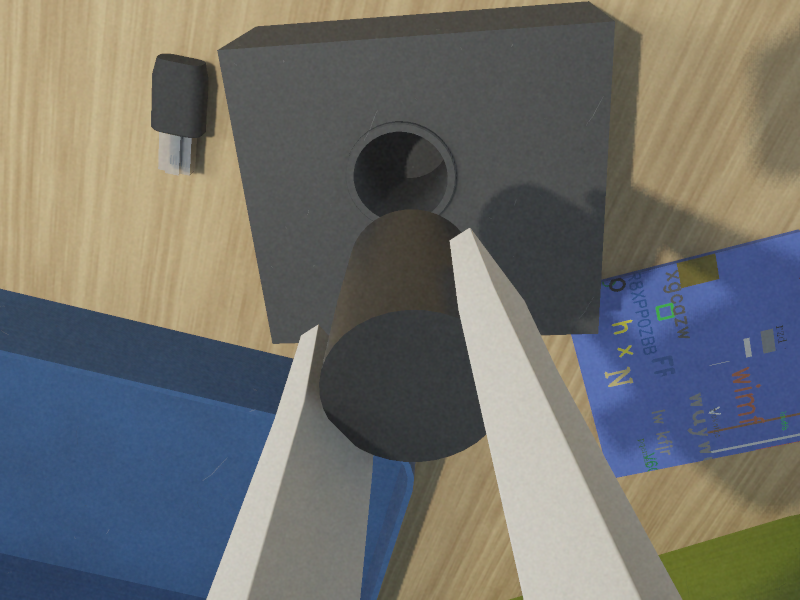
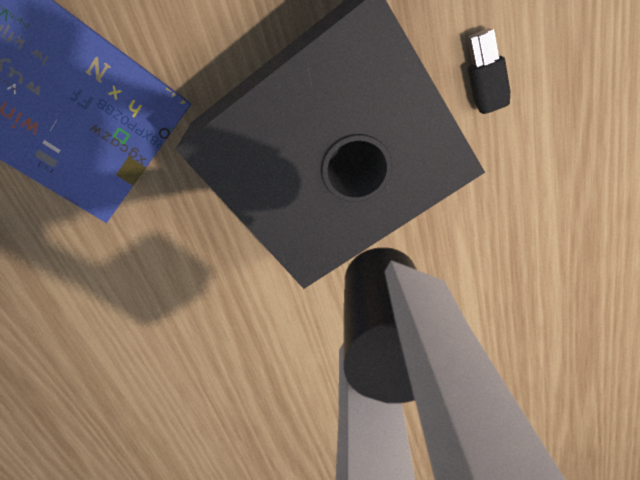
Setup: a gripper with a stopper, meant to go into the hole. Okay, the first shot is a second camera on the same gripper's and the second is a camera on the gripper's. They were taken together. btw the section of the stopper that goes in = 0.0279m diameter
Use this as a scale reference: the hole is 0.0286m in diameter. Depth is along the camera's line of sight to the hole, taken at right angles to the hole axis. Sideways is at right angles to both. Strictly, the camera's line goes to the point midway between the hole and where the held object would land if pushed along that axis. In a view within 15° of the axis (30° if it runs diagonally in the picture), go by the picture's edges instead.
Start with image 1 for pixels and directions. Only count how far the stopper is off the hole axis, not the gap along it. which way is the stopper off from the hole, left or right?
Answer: right

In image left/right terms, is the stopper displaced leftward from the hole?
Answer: No

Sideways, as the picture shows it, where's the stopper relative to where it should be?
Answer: Too far right

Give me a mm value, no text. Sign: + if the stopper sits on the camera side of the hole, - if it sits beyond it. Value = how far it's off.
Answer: 9.0

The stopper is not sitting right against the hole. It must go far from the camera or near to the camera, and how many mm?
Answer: Far from the camera, by 9.0 mm.

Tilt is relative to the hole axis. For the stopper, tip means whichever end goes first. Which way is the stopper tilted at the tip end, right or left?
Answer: Left

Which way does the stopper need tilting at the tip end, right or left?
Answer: Right

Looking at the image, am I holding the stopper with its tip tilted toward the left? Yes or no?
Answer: Yes
